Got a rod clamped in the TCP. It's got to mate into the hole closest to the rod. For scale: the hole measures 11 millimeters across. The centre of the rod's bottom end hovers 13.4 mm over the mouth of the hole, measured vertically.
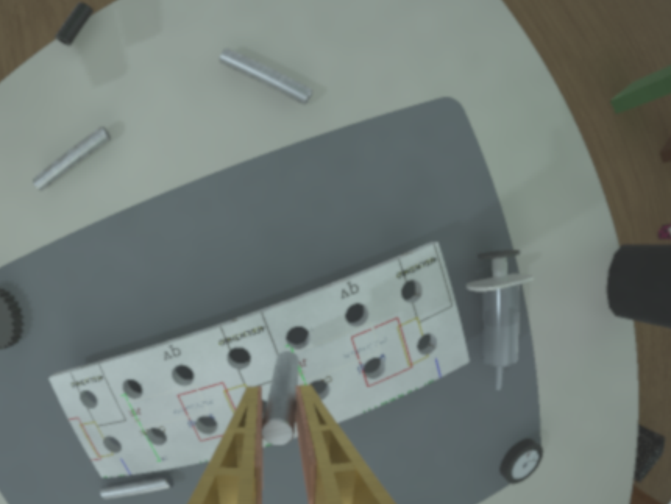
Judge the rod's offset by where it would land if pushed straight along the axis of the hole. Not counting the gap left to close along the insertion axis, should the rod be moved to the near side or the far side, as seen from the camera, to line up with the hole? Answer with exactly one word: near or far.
near

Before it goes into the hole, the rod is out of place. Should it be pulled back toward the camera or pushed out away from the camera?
Pulled back

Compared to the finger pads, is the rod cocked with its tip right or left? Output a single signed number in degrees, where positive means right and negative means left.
6

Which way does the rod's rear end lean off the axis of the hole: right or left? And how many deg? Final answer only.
left, 7°

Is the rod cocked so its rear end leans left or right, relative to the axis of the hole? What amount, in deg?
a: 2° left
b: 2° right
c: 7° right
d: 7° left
d

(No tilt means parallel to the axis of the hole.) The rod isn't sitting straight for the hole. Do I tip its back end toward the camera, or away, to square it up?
Toward
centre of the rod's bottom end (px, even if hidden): (287, 360)
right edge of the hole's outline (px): (310, 335)
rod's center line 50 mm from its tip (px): (277, 430)
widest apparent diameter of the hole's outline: 25 px
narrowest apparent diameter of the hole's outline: 23 px
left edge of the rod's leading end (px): (277, 362)
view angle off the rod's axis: 24°
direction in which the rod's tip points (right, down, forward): [0.09, -0.04, 1.00]
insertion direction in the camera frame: [-0.01, 0.03, 1.00]
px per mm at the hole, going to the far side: 2.1
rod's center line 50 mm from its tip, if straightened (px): (296, 420)
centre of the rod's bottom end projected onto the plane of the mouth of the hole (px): (286, 350)
